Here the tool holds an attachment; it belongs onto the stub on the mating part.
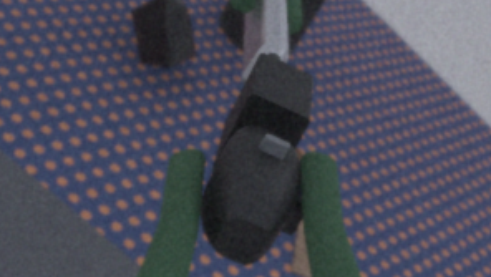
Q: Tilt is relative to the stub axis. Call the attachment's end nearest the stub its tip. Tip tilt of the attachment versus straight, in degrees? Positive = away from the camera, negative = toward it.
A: +7°
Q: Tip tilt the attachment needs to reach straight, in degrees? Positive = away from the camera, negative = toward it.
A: -7°
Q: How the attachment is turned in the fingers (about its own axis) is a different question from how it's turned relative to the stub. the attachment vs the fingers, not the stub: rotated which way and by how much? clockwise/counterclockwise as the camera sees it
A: clockwise, 23°
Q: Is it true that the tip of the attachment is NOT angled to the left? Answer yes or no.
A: yes
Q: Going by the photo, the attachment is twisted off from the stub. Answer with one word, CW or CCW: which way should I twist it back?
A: CW
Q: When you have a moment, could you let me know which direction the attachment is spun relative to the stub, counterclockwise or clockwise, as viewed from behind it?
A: Counterclockwise
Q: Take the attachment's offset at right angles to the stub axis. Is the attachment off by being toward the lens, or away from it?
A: Toward the lens, 1.4 mm.
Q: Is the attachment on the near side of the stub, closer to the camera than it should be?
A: Yes
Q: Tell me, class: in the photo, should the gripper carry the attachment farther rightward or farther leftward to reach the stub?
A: It should carry it farther leftward.
